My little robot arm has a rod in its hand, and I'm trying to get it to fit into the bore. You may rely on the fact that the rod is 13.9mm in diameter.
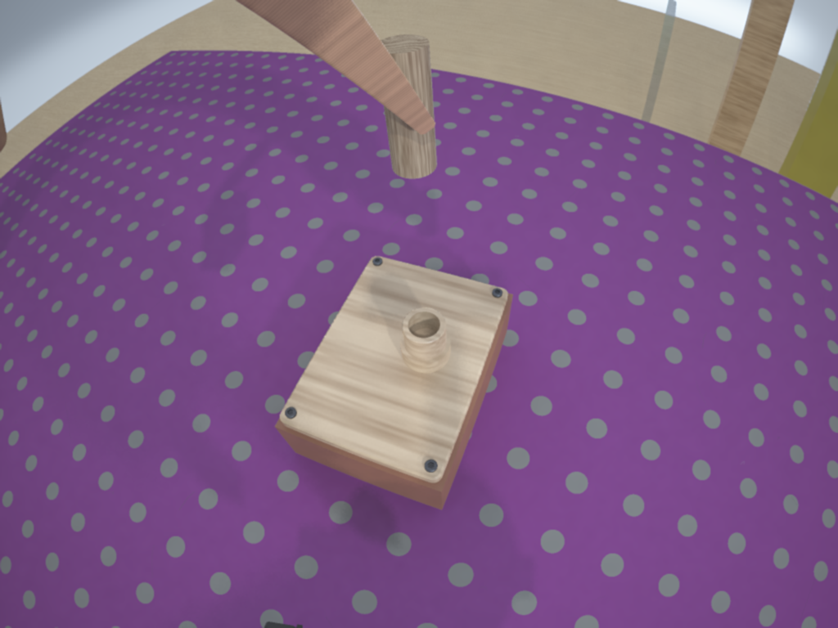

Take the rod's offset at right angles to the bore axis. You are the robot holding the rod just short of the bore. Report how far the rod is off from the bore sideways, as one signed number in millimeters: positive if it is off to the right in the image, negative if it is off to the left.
+1 mm

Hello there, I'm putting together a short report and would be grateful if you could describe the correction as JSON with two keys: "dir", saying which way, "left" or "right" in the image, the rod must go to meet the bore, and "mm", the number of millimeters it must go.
{"dir": "left", "mm": 1}

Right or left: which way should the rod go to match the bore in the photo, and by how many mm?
Left, 1 mm
